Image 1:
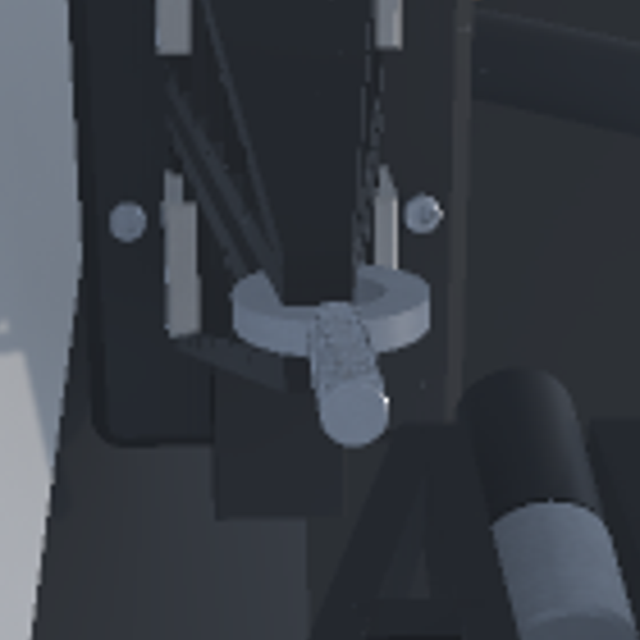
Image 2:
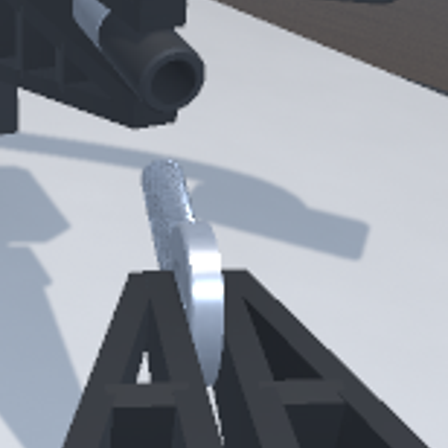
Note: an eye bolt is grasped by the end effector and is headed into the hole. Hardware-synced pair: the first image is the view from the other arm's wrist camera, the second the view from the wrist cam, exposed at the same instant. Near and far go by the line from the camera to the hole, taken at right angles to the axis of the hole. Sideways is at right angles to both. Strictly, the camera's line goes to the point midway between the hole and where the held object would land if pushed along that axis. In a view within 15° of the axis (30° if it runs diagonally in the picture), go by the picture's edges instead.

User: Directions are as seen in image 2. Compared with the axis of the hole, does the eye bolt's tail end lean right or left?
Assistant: left

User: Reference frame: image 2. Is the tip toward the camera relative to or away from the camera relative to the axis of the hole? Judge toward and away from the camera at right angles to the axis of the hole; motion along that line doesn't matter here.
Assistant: away
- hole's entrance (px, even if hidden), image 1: (512, 412)
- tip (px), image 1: (354, 414)
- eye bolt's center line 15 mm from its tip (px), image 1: (339, 344)
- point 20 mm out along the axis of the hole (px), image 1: (476, 258)
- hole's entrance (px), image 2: (173, 82)
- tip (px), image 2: (161, 176)
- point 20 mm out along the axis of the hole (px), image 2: (253, 170)
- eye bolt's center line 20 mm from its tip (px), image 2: (186, 280)
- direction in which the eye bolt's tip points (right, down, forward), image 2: [0.01, -0.61, 0.79]
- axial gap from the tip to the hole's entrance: 2.5 mm
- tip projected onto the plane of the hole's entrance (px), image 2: (153, 165)
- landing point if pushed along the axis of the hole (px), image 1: (357, 436)

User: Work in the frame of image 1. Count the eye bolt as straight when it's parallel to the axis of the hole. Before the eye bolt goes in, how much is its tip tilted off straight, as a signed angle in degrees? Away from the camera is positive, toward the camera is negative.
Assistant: -14.7°

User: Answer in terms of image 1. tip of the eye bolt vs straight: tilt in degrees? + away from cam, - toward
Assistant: -14.7°
